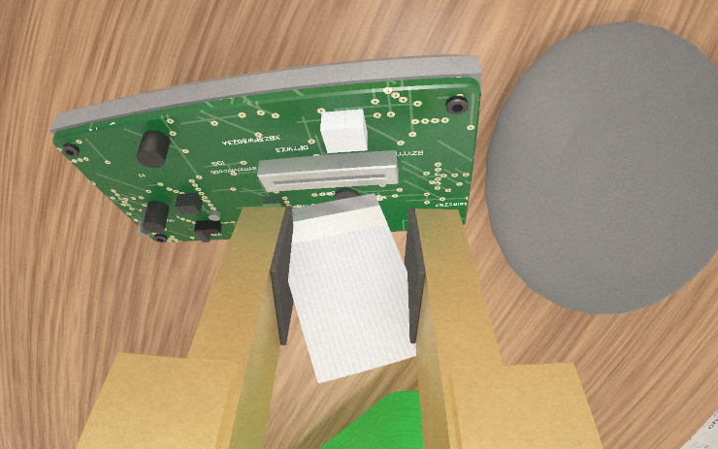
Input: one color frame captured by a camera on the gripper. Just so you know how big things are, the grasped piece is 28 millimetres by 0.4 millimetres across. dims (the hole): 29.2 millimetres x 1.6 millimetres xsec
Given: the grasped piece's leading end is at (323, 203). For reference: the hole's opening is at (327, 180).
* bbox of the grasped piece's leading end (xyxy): [272, 193, 371, 213]
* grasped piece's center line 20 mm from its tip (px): (347, 271)
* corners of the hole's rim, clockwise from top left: (272, 182), (384, 174), (384, 178), (274, 185)
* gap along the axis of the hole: 5.8 mm
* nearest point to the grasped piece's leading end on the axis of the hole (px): (326, 199)
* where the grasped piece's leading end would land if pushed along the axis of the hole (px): (324, 183)
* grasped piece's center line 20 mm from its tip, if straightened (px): (318, 276)

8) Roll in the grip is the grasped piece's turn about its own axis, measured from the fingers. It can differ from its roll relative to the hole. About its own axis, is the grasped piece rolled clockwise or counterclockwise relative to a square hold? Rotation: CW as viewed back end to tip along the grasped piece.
clockwise

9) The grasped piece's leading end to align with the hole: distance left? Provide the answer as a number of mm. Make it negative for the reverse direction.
-0.8

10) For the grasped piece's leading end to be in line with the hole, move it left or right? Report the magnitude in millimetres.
right, 0.8 mm

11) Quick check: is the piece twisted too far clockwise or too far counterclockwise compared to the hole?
clockwise

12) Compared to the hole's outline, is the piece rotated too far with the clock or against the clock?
with

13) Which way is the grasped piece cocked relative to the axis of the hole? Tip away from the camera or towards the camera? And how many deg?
away, 5°

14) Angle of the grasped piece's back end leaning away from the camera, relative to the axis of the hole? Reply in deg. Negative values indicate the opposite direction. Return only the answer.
-5

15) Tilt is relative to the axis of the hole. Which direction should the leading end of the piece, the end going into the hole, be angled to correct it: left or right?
right

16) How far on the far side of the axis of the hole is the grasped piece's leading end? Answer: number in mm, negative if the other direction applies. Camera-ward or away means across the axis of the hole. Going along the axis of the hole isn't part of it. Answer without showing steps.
1.9
